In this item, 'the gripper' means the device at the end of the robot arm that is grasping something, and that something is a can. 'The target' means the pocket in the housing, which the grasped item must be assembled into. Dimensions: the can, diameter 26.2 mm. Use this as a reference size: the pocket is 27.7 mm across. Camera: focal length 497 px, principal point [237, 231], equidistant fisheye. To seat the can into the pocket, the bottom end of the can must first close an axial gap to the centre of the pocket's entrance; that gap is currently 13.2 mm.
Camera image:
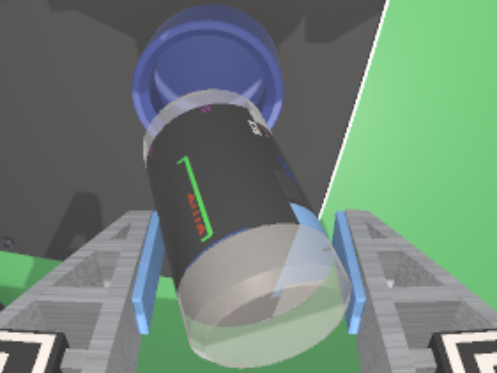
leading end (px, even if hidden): [202, 137]
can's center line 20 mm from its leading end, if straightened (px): [194, 189]
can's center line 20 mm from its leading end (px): [227, 201]
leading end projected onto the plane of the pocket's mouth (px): [207, 111]
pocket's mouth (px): [206, 94]
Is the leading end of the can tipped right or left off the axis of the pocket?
left
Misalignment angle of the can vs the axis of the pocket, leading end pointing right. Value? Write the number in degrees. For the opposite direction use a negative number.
-18
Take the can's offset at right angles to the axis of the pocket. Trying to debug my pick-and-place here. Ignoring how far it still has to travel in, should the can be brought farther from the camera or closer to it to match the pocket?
Closer
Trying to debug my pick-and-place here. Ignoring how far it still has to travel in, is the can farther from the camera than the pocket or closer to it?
Farther
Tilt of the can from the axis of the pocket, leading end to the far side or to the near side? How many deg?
7° to the near side
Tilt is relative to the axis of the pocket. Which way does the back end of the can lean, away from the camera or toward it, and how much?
Away from the camera, 7 degrees.
